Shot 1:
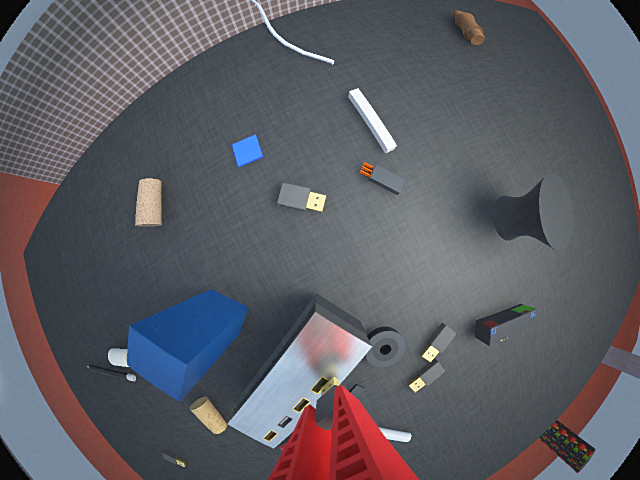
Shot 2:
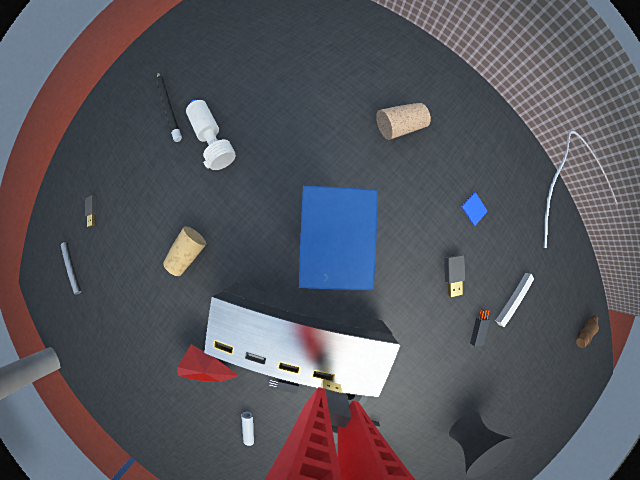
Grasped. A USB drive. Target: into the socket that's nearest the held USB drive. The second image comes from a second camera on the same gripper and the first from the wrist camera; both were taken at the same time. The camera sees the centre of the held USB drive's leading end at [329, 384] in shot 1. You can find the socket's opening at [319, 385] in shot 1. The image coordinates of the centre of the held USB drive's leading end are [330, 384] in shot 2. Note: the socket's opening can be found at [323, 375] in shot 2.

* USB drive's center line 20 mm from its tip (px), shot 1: [331, 404]
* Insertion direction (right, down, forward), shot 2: [0.00, 0.00, 1.00]
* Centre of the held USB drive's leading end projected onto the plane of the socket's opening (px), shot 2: [330, 382]

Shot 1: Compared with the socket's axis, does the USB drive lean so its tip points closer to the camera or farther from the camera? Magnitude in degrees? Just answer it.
0.0°

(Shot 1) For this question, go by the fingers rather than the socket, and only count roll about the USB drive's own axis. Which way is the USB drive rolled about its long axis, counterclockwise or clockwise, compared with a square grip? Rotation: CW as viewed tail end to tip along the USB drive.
Counterclockwise
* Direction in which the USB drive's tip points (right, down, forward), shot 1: [0.00, 0.00, 1.00]

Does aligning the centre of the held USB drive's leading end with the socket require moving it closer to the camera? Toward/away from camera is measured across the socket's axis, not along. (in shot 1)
No

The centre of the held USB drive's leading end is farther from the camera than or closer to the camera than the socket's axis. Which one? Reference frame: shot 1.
Closer
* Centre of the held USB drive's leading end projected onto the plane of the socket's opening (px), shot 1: [329, 382]
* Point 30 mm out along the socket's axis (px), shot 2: [323, 406]
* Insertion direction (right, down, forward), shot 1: [0.00, 0.00, 1.00]
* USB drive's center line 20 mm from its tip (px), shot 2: [332, 404]
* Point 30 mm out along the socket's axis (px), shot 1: [319, 417]

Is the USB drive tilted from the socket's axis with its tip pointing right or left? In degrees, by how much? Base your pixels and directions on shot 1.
0.0°

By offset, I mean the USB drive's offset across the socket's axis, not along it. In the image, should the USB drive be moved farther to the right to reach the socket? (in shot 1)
No

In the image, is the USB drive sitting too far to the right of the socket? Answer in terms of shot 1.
Yes
